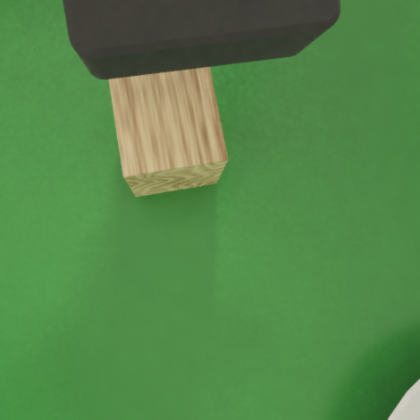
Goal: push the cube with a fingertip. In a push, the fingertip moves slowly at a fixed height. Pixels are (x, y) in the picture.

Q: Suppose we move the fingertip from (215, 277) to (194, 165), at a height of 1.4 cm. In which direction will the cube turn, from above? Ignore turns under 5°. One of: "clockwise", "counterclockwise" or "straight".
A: counterclockwise
